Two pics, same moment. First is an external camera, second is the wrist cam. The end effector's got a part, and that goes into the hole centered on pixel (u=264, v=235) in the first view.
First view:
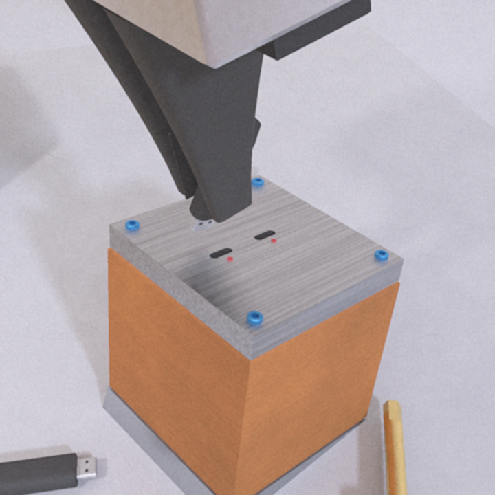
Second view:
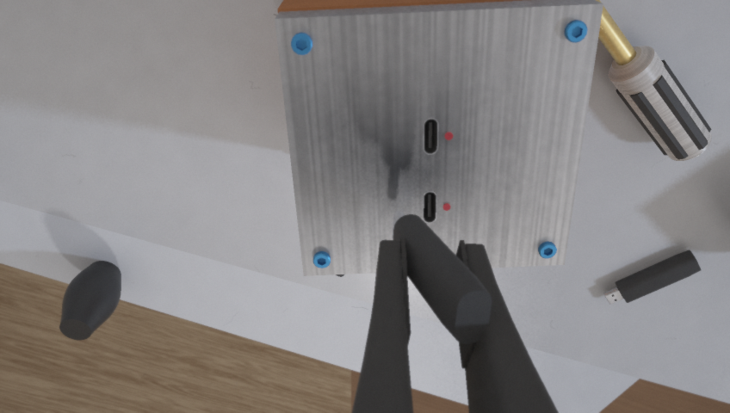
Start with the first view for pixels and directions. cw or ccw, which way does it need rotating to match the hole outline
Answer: ccw
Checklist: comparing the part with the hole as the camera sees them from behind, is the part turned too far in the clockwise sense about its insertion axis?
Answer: Yes
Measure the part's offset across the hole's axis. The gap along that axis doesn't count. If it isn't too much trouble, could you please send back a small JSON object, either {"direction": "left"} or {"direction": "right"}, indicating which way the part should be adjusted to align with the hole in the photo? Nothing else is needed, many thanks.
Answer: {"direction": "right"}
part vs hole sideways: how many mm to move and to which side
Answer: 22 mm, right
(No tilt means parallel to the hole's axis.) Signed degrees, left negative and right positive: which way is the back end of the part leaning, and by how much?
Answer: +14°
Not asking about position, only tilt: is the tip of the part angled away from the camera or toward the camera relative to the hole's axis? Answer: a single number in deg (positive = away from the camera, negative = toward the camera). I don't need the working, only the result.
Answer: 8
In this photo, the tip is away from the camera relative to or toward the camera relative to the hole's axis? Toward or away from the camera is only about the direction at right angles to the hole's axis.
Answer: Toward
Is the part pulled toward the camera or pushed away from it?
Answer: pulled
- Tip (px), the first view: x=200, y=227
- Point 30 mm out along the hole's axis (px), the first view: x=274, y=155
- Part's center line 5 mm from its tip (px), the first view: x=205, y=216
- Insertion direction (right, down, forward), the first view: [-0.09, 0.84, 0.54]
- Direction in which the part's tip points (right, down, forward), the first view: [-0.33, 0.70, 0.63]
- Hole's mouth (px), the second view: x=430, y=136
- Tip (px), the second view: x=397, y=225
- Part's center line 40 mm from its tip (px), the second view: x=467, y=310
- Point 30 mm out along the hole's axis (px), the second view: x=448, y=192
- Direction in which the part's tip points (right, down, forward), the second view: [-0.28, -0.37, 0.88]
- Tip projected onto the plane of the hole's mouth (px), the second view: x=395, y=214
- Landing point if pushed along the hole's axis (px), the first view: x=199, y=242
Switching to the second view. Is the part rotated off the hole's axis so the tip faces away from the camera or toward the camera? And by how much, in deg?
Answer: Away, 2°
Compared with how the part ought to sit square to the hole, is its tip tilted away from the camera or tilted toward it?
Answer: Away from the camera
